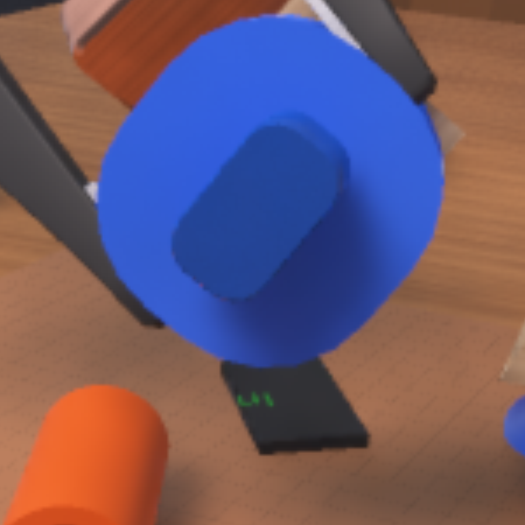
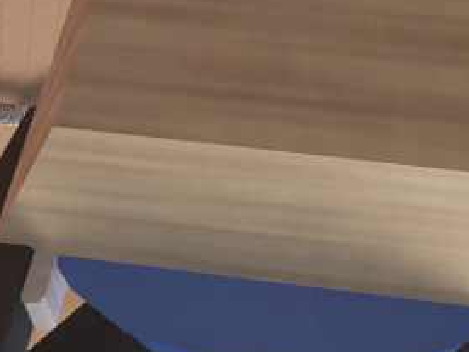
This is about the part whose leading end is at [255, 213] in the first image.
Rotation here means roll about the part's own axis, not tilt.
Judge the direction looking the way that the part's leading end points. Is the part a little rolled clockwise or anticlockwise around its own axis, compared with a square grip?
Clockwise

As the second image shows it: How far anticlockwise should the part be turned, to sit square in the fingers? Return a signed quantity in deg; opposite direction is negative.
9

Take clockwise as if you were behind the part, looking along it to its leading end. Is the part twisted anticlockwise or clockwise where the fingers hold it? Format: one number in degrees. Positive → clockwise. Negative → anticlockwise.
9

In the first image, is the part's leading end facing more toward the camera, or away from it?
Toward
